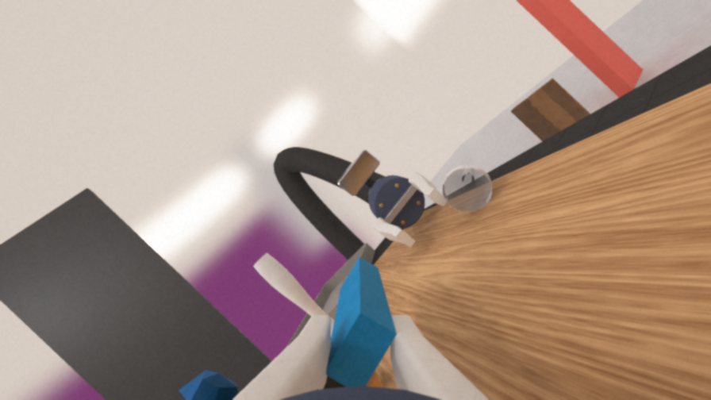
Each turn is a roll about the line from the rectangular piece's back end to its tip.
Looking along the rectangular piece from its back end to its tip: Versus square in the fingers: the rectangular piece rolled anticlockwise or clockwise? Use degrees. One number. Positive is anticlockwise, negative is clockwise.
-31
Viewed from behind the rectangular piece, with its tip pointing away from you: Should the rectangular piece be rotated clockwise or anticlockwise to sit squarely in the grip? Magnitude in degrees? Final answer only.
anticlockwise, 31°
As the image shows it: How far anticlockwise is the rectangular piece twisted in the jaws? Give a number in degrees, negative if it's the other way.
-31
